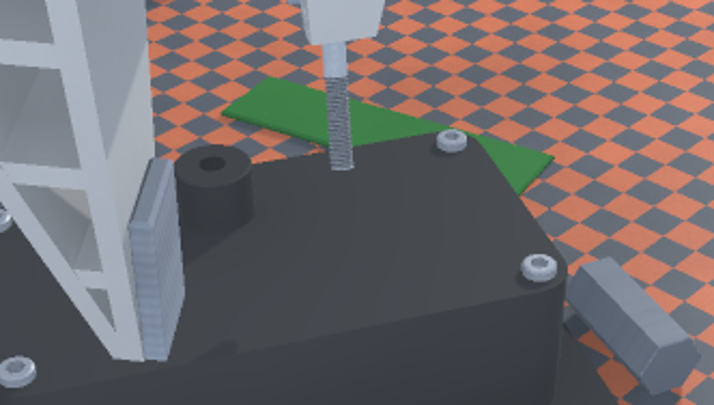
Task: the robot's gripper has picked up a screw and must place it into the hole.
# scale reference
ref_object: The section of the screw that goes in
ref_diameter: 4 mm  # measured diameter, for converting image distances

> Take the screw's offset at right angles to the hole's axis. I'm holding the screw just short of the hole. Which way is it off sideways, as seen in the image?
Right.
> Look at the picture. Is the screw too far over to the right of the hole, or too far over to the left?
right
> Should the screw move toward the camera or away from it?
away
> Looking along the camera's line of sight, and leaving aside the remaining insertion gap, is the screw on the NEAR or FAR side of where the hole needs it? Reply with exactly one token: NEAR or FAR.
NEAR
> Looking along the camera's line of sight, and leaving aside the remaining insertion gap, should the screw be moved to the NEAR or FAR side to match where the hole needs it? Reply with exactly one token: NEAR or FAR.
FAR
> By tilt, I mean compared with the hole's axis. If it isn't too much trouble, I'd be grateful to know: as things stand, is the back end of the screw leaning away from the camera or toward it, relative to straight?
Away
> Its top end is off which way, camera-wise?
Away from the camera.
